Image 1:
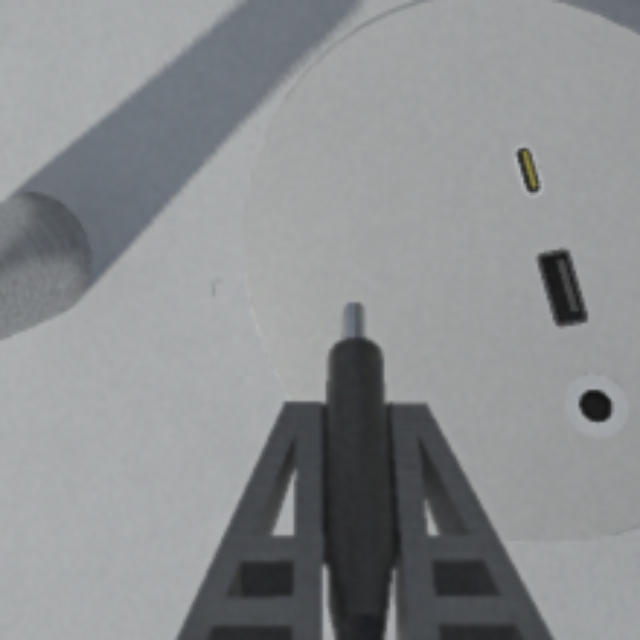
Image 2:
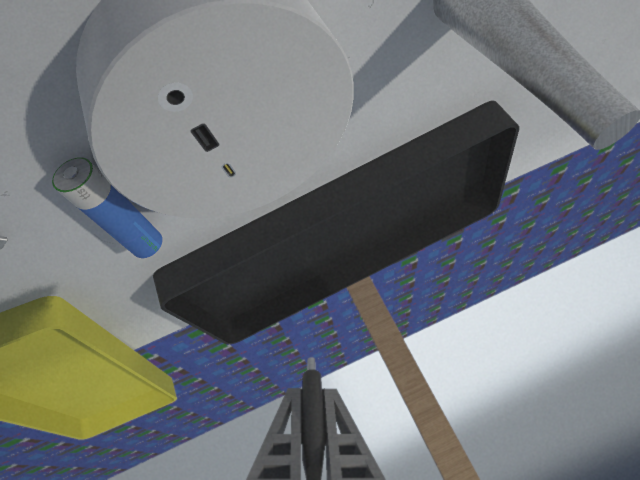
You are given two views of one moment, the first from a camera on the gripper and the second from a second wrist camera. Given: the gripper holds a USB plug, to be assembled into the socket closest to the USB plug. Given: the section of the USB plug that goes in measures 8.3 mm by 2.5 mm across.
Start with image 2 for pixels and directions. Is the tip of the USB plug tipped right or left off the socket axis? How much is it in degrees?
Right, 16°
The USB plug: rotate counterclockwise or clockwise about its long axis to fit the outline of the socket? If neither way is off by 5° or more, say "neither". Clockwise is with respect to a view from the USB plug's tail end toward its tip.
Counterclockwise
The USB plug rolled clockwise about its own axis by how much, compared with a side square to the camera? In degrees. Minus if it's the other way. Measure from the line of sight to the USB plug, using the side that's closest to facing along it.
4
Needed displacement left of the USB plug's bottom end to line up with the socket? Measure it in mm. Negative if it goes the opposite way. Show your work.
Tip at (310, 365), socket at (229, 170)
Gap along the axis ≈ 90.9 mm
Pushed straight in, it lands at (231, 173)
Its miss has a component of 0.7 px right
Scale that way ≈ 2.33 px/mm
Offset = 0.7 / 2.33 = 0.3 mm
Answer: 0.3
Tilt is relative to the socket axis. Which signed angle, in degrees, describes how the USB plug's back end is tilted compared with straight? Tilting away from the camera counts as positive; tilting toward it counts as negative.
-30°
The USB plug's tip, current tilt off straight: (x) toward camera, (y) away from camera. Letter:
y
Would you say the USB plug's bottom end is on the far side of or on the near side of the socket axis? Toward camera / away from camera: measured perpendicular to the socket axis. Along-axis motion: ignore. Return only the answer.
Far side
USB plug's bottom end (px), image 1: (352, 326)
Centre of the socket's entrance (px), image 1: (528, 170)
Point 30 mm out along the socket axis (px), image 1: (488, 212)
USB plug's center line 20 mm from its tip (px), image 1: (357, 475)
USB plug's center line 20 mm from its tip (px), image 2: (312, 417)
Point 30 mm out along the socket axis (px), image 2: (251, 223)
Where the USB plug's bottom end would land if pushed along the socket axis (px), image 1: (525, 157)
